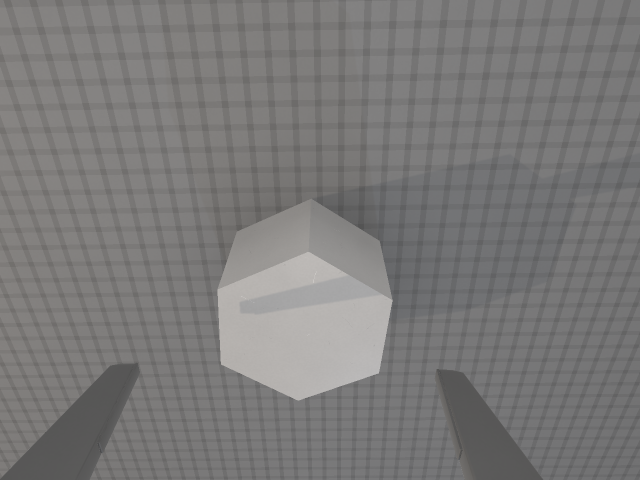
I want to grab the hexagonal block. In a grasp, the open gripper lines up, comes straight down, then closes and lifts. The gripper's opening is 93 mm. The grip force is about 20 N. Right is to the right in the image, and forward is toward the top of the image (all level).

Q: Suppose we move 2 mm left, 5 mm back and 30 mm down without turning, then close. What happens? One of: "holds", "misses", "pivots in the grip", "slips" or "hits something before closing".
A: holds

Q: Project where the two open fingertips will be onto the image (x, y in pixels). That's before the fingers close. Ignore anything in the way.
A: [163, 318] and [410, 323]

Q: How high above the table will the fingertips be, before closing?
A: 29 mm

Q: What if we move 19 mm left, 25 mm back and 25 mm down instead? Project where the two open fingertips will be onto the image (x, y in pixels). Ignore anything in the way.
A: [126, 367] and [365, 372]

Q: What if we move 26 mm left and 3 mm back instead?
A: [58, 373] and [352, 379]

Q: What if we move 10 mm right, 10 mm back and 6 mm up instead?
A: [170, 403] and [467, 409]

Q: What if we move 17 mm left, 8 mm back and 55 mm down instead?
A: [146, 287] and [364, 291]

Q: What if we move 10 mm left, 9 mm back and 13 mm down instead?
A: [129, 360] and [397, 365]

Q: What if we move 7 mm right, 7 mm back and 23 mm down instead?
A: [183, 336] and [438, 341]

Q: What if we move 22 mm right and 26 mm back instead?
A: [217, 422] and [489, 428]
